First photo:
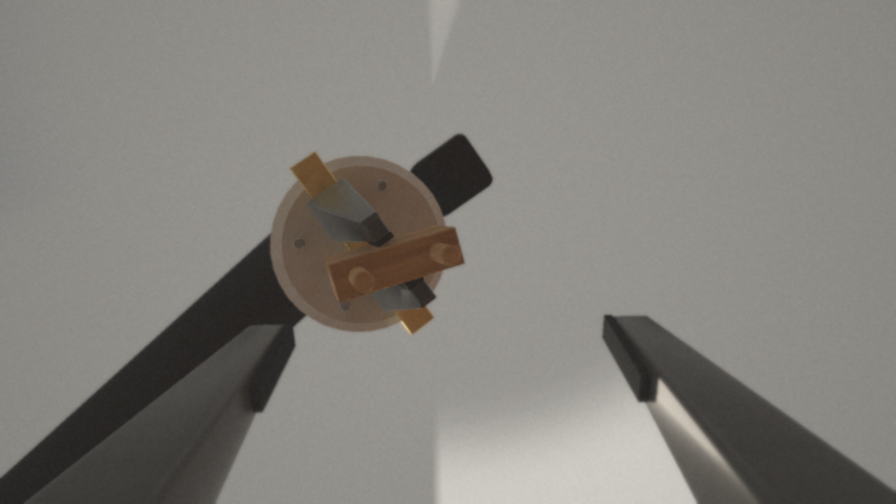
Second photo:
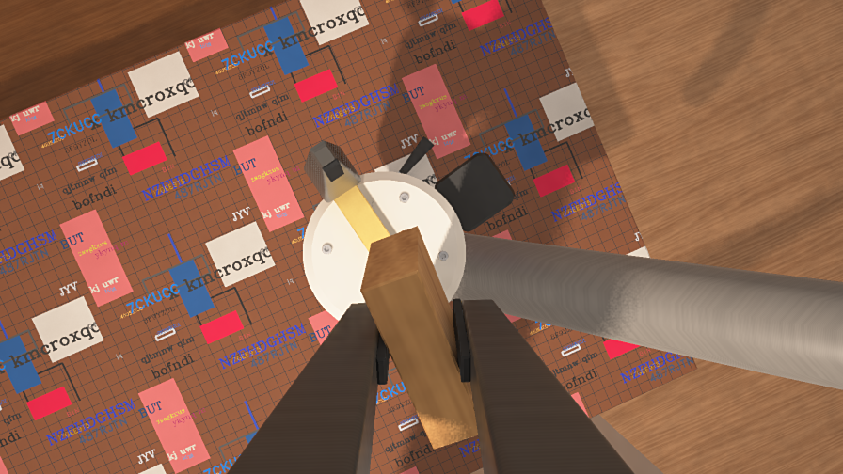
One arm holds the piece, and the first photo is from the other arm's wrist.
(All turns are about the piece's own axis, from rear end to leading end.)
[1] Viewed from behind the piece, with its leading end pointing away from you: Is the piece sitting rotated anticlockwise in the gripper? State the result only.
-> yes

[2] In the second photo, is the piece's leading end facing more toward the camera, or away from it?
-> away
